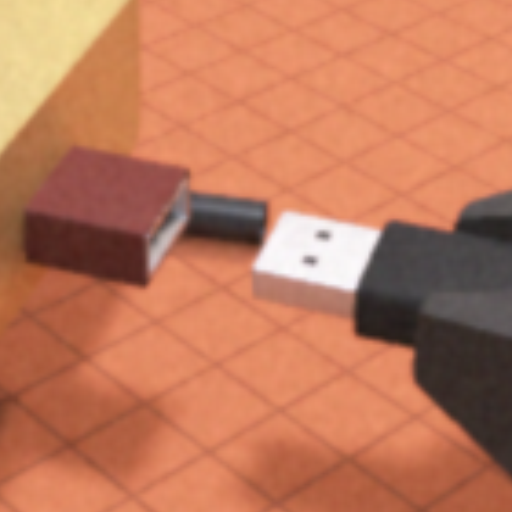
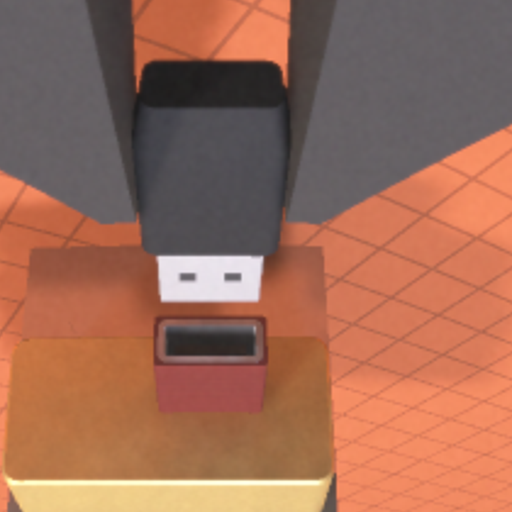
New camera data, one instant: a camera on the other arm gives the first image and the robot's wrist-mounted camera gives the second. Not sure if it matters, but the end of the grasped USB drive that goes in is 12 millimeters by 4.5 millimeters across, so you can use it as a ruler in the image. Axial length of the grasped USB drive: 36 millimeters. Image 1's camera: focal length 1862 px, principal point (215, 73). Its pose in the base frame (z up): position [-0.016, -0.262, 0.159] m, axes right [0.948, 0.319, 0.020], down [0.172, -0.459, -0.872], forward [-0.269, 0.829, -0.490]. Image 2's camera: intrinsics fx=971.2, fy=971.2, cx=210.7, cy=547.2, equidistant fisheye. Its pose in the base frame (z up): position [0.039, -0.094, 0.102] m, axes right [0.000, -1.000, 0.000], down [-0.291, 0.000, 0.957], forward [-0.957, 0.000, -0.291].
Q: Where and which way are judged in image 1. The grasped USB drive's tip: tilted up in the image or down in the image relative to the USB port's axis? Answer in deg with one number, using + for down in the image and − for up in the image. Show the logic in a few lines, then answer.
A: Tip at (267, 254)
20 mm back along its center line: (439, 290)
If it were straight, that would be at (440, 290)
The difference has a component of 0.6 px down in the image
At about 9.07 px/mm, that's 0.6 / 9.07 = 0.1 mm
Its rear end leans asin(0.1 / 20) = 0° that way
Answer: 0
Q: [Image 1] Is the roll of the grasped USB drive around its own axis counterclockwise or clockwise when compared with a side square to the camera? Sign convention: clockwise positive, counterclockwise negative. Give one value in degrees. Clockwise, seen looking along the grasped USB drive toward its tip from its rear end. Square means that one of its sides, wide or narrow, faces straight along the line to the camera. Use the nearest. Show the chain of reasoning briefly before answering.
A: Across its tip, its midline runs from (267, 270) to (268, 237)
Square to the camera, that would run from (263, 273) to (271, 234)
So it's rolled about 36° counterclockwise
Answer: -36
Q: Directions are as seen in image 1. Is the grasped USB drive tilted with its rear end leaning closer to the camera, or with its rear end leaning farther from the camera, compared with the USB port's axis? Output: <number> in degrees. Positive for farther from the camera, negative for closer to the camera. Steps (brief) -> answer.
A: If it were straight, the grasped USB drive would be seen about 77° from end-on
It's seen about 77° from end-on
Its rear end leans 77 - 77 = 0°
Answer: 0
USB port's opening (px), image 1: (168, 227)
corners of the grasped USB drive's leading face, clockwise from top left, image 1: (284, 210), (282, 242), (250, 299), (252, 266)
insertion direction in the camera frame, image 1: [-0.95, -0.17, 0.27]
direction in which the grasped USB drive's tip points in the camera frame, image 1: [-0.95, -0.17, 0.27]
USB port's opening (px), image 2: (210, 340)
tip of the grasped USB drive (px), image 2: (209, 286)
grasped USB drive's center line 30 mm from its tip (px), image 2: (211, 125)
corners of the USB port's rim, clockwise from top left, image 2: (165, 325), (256, 325), (256, 356), (164, 356)
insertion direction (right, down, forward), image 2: [0.00, 0.29, 0.96]
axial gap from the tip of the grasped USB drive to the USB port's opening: 12.0 mm
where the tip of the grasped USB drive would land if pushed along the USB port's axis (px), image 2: (209, 334)
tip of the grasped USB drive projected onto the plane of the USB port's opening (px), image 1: (168, 233)
